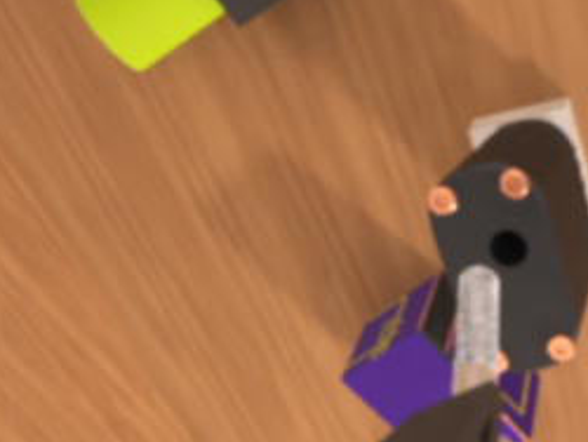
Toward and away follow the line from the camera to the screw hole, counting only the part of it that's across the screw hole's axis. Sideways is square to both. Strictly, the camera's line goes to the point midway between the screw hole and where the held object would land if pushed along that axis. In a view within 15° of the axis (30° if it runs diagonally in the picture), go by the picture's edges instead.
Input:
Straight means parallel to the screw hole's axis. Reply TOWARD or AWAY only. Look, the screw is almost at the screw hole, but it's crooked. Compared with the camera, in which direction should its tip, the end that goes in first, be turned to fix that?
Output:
AWAY
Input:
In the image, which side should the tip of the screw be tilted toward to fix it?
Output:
Right
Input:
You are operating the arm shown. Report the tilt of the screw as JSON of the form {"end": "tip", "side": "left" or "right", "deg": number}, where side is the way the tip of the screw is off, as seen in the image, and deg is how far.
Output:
{"end": "tip", "side": "left", "deg": 17}
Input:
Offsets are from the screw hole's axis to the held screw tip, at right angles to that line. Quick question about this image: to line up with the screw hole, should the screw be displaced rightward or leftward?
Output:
It should be displaced rightward.
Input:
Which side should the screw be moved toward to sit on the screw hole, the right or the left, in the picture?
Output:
right
